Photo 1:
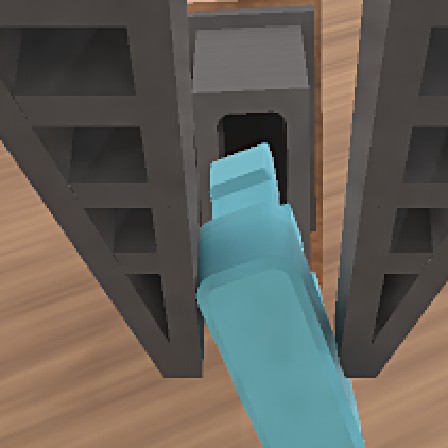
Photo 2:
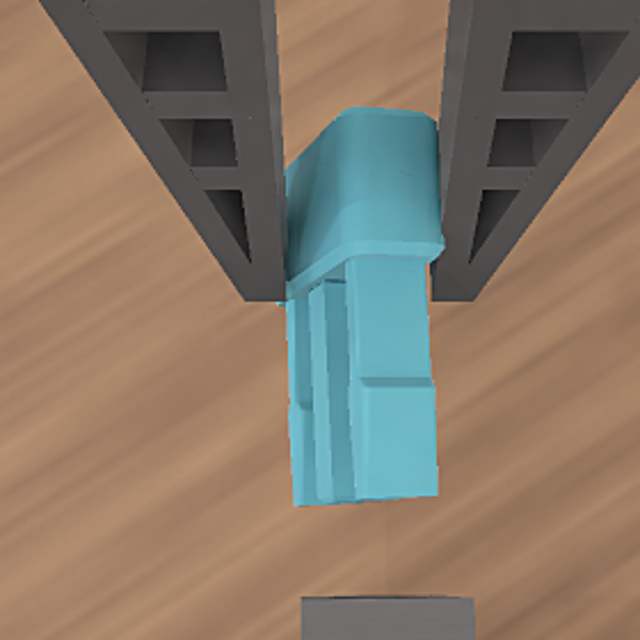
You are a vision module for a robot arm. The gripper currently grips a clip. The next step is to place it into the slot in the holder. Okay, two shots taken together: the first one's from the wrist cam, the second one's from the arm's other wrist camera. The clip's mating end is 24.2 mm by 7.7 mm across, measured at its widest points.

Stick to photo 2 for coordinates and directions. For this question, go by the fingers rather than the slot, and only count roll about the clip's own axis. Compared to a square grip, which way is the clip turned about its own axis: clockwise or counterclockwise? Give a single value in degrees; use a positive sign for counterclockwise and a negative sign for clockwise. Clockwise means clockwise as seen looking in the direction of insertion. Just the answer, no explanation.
+19.8
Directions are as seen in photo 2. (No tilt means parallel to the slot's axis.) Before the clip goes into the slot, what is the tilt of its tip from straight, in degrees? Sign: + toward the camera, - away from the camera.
-2.6°
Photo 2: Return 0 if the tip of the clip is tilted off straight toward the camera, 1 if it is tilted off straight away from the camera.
1
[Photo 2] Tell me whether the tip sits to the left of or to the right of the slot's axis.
left
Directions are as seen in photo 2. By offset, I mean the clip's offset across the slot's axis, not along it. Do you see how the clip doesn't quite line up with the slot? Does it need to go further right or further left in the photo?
It needs to go further right.
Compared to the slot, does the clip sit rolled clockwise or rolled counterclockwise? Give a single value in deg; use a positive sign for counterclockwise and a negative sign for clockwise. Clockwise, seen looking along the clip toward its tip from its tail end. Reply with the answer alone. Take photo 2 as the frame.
+17.3
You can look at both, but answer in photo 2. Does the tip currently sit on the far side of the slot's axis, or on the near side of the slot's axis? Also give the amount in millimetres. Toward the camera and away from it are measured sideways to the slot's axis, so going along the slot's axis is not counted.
1.4 mm to the near side
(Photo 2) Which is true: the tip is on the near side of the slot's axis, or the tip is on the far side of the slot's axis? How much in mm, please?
1.4 mm to the near side
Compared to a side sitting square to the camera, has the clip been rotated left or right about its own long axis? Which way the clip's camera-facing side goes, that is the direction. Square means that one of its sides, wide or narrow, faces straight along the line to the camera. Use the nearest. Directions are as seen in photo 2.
right
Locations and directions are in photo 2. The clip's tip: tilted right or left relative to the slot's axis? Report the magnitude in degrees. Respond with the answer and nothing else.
1.9° right
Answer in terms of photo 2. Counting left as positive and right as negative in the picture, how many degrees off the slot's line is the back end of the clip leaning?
1.9°
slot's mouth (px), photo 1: [255, 202]
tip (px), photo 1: [267, 227]
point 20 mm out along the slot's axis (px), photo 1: [257, 276]
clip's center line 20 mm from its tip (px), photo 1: [276, 302]
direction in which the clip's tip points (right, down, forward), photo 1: [-0.04, -0.61, 0.79]
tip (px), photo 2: [360, 501]
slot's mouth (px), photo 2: [376, 597]
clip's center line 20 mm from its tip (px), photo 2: [351, 308]
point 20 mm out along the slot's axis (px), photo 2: [373, 403]
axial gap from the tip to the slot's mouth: 9.7 mm
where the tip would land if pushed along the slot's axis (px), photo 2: [362, 597]
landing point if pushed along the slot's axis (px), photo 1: [265, 193]
